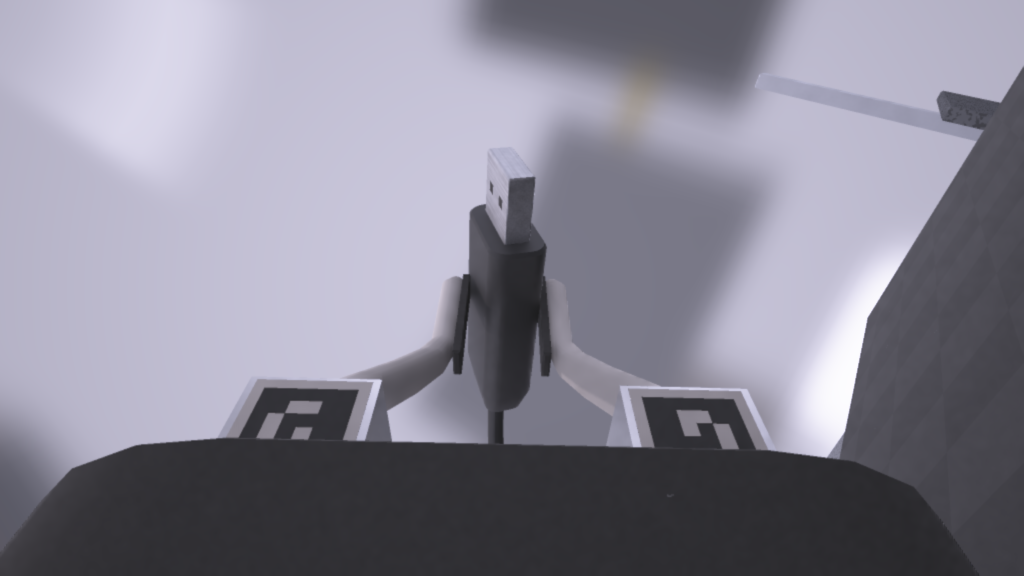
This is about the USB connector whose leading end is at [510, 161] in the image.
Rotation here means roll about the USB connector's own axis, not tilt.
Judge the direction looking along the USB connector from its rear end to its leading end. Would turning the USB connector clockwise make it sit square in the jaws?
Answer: No

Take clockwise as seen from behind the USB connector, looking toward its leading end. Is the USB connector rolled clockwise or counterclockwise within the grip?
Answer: Clockwise
